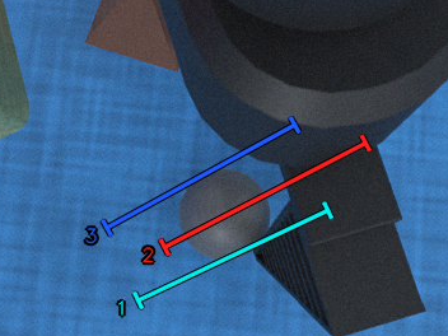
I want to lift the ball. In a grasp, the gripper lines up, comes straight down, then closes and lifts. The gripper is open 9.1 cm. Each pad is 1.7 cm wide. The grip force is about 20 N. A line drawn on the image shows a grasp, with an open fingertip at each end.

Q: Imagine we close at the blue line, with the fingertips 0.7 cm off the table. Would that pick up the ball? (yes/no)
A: no
